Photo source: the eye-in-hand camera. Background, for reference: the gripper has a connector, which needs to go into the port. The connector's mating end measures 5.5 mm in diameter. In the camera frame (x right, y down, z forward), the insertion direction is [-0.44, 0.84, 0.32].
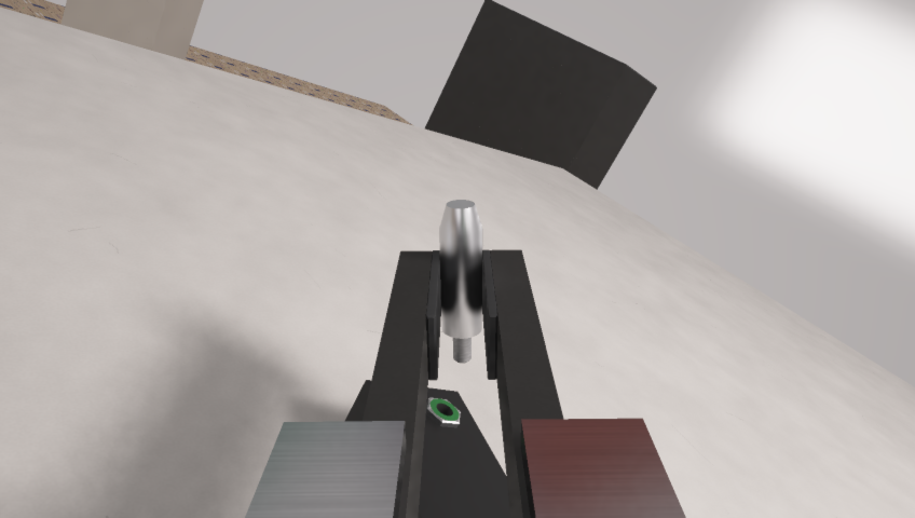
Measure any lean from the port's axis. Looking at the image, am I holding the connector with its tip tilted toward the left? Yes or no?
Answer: No
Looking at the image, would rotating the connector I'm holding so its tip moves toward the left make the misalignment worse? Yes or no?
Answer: No
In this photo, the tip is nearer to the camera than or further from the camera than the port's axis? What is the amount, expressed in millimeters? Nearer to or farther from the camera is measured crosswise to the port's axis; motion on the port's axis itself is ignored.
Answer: Nearer, 1.5 mm
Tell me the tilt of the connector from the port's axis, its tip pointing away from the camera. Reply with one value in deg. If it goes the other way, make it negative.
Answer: 11
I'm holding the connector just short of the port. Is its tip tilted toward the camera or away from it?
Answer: Away from the camera.
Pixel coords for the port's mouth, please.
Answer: x=444, y=409
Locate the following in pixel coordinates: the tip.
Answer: x=462, y=359
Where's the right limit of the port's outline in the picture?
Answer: x=452, y=414
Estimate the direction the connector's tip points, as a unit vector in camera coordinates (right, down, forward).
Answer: [0.01, 0.91, 0.41]
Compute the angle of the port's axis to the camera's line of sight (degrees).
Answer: 59°
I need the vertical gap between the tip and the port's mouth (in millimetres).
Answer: 18.7 mm
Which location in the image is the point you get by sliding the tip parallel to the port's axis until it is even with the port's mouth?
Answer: x=435, y=407
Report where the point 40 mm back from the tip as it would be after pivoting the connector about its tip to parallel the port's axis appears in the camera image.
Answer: x=526, y=247
